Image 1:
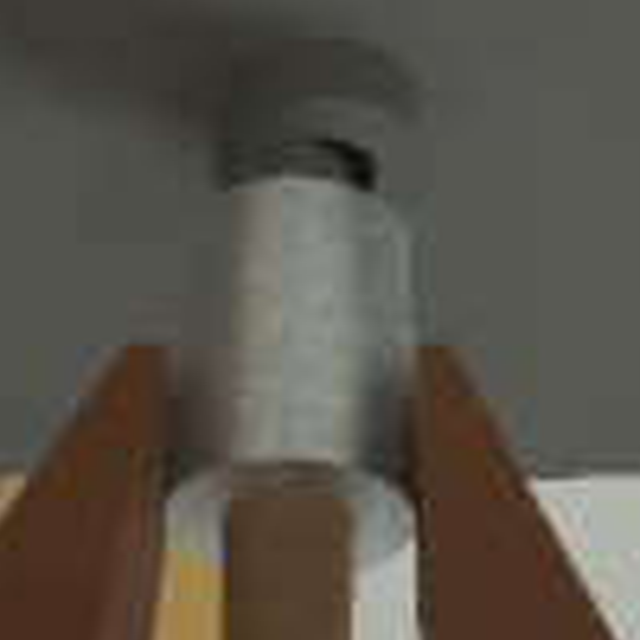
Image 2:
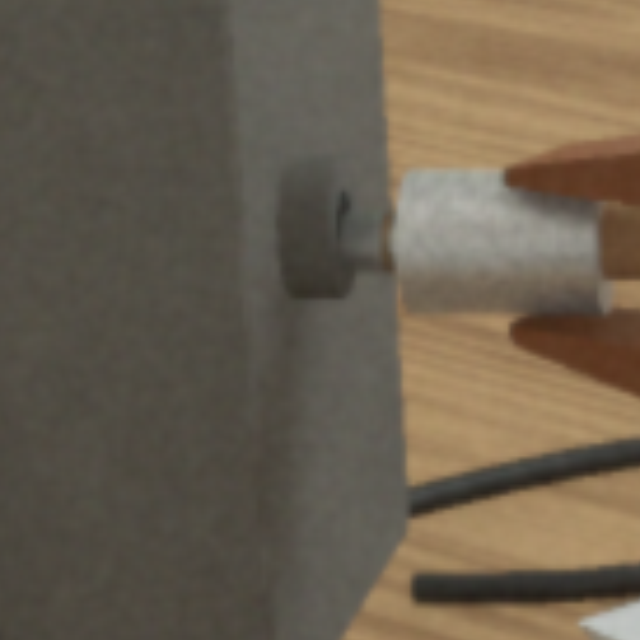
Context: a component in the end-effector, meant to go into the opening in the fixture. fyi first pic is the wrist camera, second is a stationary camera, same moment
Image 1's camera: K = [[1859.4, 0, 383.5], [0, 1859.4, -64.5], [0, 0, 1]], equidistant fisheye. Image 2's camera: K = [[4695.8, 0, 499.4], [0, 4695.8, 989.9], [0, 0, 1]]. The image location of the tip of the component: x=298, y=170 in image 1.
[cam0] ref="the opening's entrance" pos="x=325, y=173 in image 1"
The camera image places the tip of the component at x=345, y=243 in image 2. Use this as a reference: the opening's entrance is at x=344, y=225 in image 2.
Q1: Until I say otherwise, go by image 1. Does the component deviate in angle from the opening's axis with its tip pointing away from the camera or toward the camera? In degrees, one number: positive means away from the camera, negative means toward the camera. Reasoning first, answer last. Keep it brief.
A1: If it were straight, the component would be seen about 49° from end-on
It's seen about 49° from end-on
Its tail end leans 49 - 49 = 0°
Answer: 0
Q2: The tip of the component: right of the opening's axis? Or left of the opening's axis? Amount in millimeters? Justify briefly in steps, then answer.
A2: Tip at x=298, y=170, opening at x=325, y=173
Gap along the axis ≈ 0.2 mm
Pushed straight in, it lands at x=298, y=169
Its miss has a component of 26.6 px left
Scale that way ≈ 11.43 px/mm
Offset = 26.6 / 11.43 = 2.3 mm
Answer: 2.3 mm left
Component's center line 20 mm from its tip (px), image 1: x=293, y=357
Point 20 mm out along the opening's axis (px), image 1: x=322, y=360
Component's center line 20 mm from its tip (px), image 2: x=491, y=242
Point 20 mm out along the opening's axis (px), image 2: x=490, y=224
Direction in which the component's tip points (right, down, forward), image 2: [-0.98, -0.03, 0.18]
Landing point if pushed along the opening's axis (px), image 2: x=344, y=243
